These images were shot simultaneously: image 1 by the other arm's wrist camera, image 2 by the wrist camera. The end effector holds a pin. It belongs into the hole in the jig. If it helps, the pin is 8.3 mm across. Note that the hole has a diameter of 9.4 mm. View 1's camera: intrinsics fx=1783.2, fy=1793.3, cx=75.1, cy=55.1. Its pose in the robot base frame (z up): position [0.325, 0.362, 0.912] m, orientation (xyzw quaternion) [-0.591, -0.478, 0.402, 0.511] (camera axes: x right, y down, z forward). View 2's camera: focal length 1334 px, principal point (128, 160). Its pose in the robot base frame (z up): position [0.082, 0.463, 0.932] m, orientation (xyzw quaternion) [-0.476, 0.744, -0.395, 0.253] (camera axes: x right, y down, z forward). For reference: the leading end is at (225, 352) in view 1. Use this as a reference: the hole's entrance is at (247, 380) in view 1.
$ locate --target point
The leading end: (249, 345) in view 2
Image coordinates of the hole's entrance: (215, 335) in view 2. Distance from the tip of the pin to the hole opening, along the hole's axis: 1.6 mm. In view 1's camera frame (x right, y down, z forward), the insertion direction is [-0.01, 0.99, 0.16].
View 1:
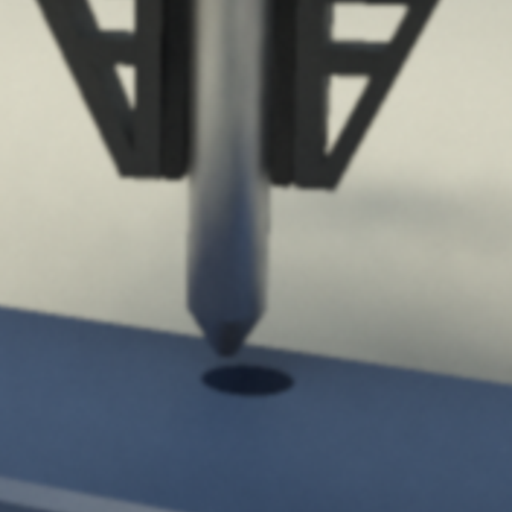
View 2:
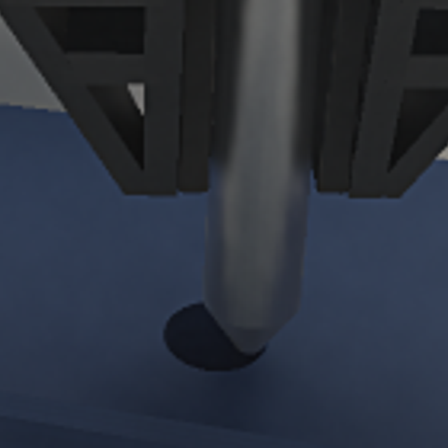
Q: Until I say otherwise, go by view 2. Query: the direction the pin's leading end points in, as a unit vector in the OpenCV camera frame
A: [0.00, 0.86, 0.50]

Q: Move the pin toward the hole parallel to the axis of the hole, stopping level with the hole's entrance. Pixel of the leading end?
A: (248, 359)

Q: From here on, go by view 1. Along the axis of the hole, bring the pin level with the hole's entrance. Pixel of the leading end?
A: (225, 368)

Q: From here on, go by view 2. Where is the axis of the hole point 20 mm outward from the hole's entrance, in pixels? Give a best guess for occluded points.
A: (225, 149)

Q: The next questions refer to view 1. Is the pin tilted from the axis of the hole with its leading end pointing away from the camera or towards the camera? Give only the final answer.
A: away

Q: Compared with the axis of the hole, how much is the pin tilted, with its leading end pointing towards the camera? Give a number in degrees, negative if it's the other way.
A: -4

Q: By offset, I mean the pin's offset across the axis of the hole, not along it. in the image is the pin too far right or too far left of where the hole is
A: too far left

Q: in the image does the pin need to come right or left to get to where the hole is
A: right

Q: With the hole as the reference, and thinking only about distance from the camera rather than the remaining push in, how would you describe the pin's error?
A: Further from the camera than the target

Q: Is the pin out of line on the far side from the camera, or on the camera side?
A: On the far side from the camera, 3 mm.

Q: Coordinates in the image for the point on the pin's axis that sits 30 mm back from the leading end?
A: (231, 65)
